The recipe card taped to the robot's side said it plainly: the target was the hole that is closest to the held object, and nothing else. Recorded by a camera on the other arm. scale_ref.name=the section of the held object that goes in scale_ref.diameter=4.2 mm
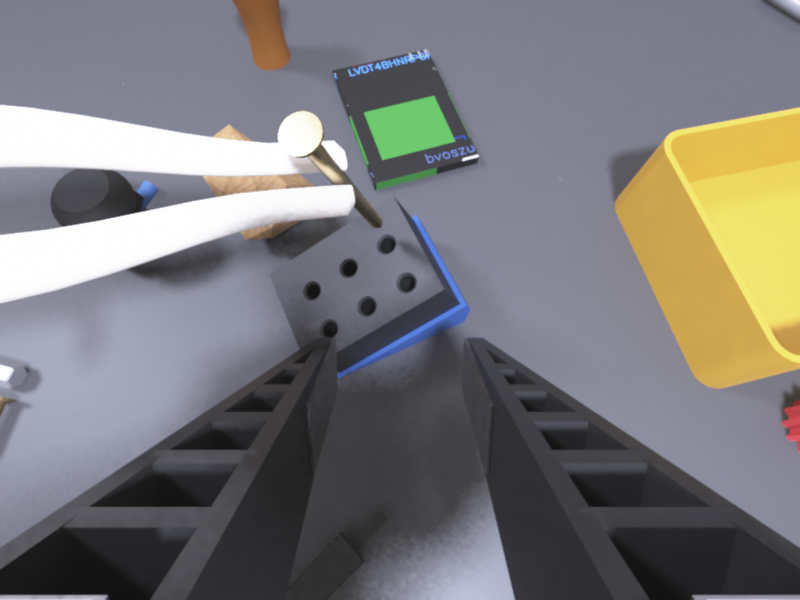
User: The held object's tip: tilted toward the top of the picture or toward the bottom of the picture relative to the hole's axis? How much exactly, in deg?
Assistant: 5 degrees up
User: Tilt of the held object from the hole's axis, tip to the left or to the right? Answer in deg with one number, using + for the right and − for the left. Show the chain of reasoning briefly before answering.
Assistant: Tip at (380, 227)
50 mm back along its center line: (331, 170)
If it were straight, that would be at (306, 157)
The difference has a component of 25.1 px to the right
At about 3.8 px/mm, that's 25.1 / 3.8 = 6.6 mm
Its back end leans asin(6.6 / 50) = 8° that way, so its tip points to the left
Answer: -8
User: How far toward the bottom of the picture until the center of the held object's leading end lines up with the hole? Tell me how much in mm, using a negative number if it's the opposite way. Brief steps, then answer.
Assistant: Tip at (380, 227), hole at (386, 244)
Gap along the axis ≈ 8.5 mm
Pushed straight in, it lands at (389, 235)
Its miss has a component of 9.2 px toward the top of the picture
Scale that way ≈ 2.67 px/mm
Offset = 9.2 / 2.67 = 3.4 mm
Answer: +3.4
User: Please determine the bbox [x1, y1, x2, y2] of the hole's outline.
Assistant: [379, 236, 394, 252]
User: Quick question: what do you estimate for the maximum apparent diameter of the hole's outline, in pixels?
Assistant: 16
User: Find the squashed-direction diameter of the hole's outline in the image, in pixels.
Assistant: 14
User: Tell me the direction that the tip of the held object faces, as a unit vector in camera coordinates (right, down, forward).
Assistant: [0.19, 0.11, 0.97]
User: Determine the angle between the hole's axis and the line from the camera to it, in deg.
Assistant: 27
